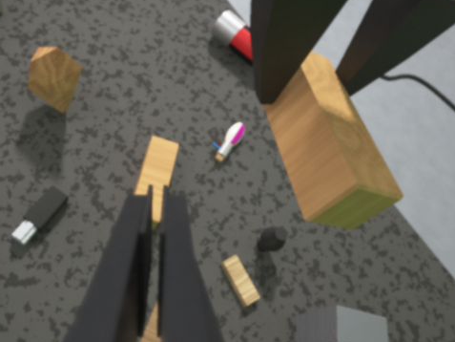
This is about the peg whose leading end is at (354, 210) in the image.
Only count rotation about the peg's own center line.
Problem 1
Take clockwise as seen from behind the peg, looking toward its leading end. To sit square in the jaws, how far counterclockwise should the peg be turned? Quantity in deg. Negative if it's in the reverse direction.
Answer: -16
